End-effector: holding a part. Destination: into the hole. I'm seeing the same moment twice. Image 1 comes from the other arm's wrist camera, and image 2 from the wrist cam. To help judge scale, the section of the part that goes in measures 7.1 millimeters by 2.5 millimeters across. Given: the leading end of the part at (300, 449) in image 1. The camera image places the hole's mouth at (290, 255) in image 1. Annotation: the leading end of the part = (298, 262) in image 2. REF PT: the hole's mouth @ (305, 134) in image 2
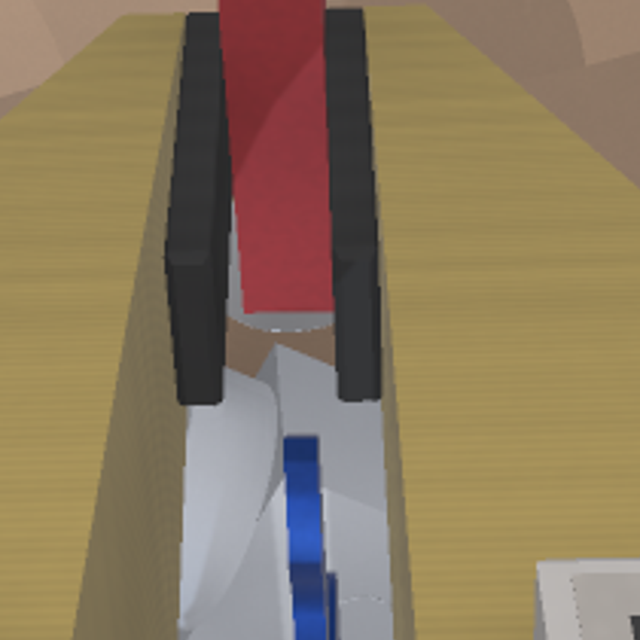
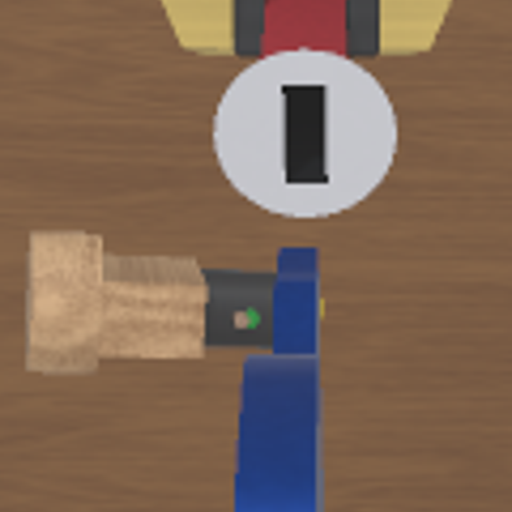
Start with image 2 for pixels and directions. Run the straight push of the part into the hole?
Yes. It's lined up and straight, so slide it straight in.
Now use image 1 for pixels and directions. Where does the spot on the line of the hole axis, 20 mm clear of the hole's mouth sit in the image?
(302, 444)
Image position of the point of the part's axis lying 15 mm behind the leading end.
(308, 571)
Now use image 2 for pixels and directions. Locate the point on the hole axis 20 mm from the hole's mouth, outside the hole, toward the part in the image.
(301, 259)
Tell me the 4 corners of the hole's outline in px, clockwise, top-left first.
(282, 85), (325, 85), (327, 182), (285, 183)
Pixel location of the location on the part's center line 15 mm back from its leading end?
(295, 378)
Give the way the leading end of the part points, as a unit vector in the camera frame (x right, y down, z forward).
[0.01, -0.45, 0.89]
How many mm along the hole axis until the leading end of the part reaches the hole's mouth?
20.5 mm
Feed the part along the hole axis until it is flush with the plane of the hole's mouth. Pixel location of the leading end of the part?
(303, 134)
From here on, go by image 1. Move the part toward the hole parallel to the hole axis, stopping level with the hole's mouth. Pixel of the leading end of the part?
(288, 255)
